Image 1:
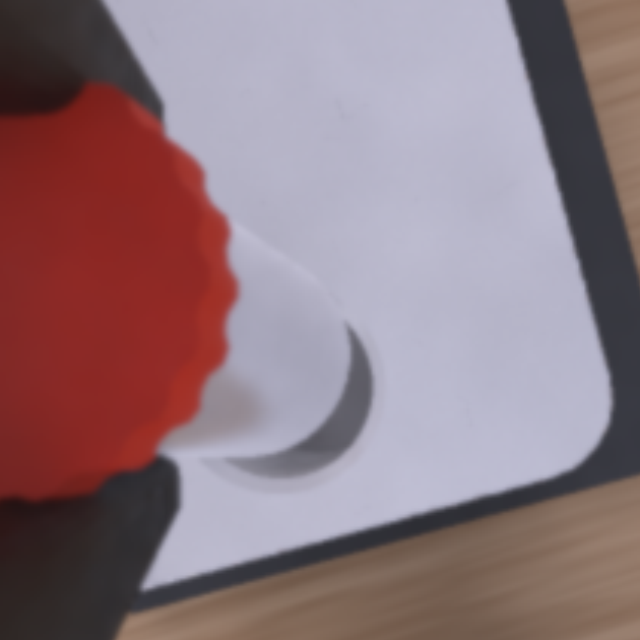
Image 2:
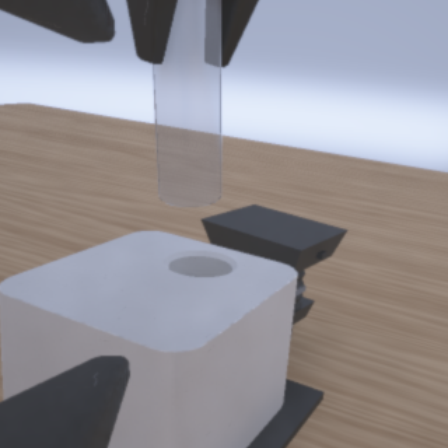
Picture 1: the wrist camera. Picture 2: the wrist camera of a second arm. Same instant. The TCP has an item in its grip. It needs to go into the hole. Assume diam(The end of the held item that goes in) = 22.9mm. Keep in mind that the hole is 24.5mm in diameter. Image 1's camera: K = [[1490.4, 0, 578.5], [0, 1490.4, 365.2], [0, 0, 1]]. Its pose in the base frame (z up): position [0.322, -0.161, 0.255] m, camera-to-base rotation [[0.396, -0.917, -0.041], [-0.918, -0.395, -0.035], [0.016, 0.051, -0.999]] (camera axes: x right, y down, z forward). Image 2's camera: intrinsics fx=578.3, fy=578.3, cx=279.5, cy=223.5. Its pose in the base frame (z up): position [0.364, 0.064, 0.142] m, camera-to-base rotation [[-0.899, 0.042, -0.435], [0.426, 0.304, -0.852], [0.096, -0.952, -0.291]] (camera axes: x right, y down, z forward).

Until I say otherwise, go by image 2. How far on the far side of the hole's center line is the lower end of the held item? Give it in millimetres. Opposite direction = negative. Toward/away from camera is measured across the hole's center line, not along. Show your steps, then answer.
Tip at [190, 197], hole at [200, 263]
Gap along the axis ≈ 26.3 mm
Pushed straight in, it lands at [187, 264]
Its miss has a component of 2.1 px toward the camera
Scale that way ≈ 0.96 px/mm
Offset = 2.1 / 0.96 = 2.2 mm
=> -2.2
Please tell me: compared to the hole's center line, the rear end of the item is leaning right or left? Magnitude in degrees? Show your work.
Tip at [190, 197]
50 mm back along its center line: [186, 55]
If it were straight, that would be at [198, 55]
The difference has a component of 10.8 px left
At about 3.02 px/mm, that's 10.8 / 3.02 = 3.6 mm
Its rear end leans asin(3.6 / 50) = 4° that way, so its tip points right
=> Left, 4°
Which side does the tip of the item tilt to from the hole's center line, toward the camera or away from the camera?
Away
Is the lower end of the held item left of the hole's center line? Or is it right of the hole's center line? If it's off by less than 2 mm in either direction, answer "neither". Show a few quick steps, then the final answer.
Tip at [190, 197], hole at [200, 263]
Gap along the axis ≈ 26.3 mm
Pushed straight in, it lands at [187, 264]
Its miss has a component of 13.9 px left
Scale that way ≈ 2.65 px/mm
Offset = 13.9 / 2.65 = 5.2 mm
=> Left
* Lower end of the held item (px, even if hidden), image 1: [250, 355]
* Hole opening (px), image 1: [277, 387]
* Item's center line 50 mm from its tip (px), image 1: [112, 314]
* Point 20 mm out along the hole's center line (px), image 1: [245, 398]
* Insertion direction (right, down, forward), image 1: [-0.02, -0.05, 1.00]
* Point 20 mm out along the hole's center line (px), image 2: [203, 213]
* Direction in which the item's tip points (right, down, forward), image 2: [-0.03, 0.93, 0.38]
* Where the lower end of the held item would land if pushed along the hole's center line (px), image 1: [291, 346]
